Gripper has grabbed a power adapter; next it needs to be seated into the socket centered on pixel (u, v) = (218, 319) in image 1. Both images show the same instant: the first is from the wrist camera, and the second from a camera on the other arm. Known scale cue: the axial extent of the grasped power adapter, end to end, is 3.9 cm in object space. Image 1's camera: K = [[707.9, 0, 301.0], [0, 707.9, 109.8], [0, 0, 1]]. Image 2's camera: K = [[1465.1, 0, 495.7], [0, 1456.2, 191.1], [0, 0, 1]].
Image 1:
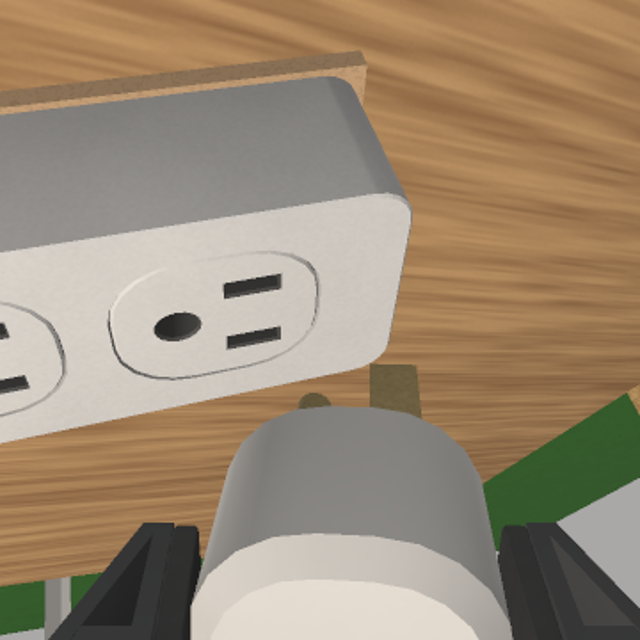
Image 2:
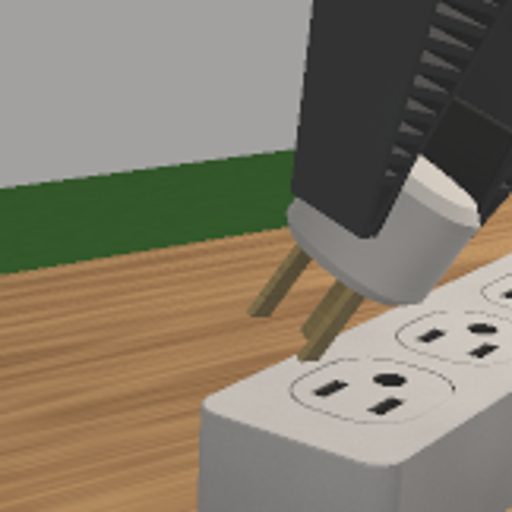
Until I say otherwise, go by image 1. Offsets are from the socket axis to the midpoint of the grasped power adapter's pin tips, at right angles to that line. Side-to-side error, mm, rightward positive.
16.1 mm
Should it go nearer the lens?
Yes
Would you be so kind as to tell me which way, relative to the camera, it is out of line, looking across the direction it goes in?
Away from the camera
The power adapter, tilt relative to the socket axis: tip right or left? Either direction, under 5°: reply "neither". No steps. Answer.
right
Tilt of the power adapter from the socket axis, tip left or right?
right
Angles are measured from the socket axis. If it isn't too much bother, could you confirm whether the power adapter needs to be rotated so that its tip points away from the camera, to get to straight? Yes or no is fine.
No
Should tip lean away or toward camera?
toward
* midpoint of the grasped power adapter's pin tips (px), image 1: (356, 406)
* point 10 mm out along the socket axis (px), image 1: (229, 382)
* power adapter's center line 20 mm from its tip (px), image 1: (353, 519)
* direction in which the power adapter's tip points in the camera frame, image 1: [0.10, -0.24, 0.97]
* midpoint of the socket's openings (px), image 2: (372, 388)
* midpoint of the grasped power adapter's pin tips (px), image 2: (294, 337)
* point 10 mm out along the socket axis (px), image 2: (376, 340)
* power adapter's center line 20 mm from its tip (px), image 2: (359, 251)
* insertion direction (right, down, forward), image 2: [-0.08, 0.96, 0.26]
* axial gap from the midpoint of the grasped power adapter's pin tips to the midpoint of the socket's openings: 1.38 cm
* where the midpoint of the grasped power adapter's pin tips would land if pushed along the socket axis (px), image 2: (291, 408)
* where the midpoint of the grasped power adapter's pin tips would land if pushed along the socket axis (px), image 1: (330, 323)
